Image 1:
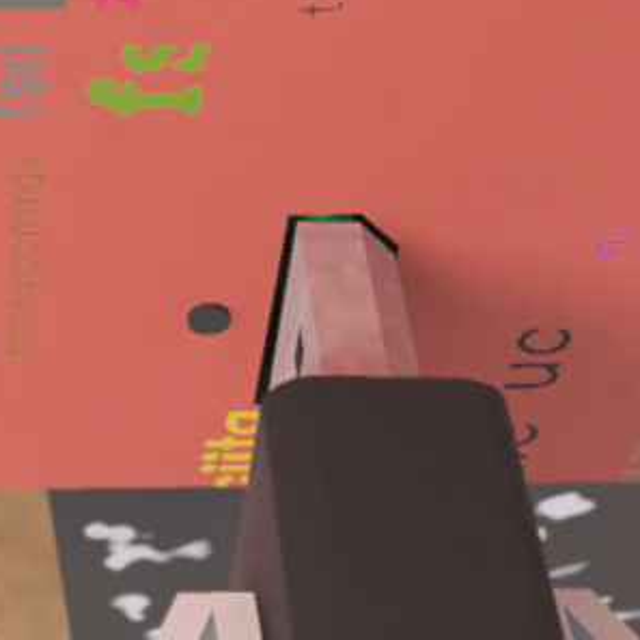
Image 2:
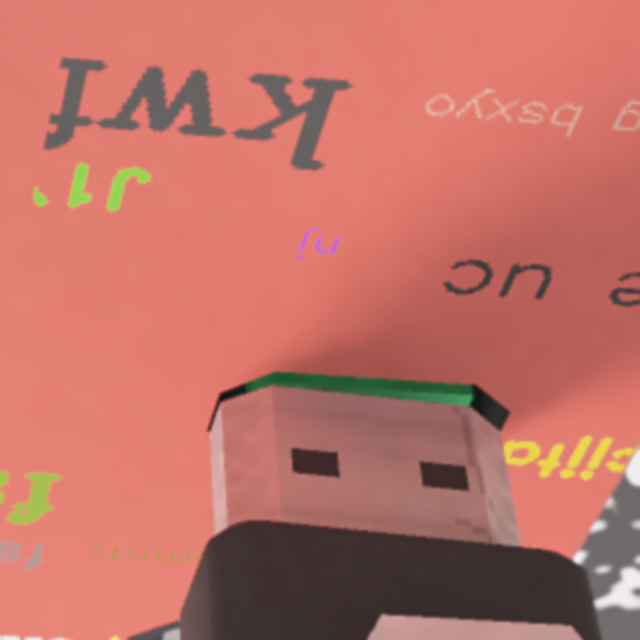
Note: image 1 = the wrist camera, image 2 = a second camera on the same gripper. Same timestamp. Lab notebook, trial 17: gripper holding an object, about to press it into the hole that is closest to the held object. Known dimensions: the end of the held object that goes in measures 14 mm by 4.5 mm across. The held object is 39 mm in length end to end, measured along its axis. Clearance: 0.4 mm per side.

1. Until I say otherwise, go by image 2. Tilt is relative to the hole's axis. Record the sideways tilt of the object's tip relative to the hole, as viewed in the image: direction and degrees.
Right, 3.2°
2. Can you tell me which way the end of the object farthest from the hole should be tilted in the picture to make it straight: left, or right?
Right
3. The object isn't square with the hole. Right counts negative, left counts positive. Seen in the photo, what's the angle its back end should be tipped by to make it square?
-3.2°
